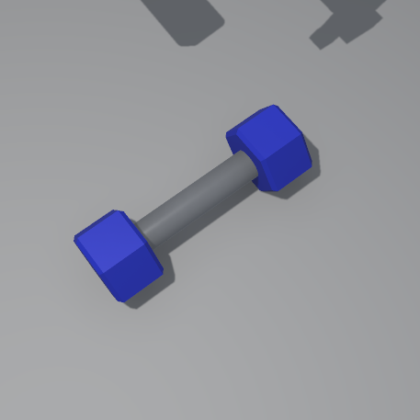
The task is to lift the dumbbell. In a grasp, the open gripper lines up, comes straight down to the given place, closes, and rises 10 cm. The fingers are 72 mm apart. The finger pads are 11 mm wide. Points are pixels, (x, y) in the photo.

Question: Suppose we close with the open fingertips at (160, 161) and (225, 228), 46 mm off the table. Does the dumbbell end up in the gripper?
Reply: No.
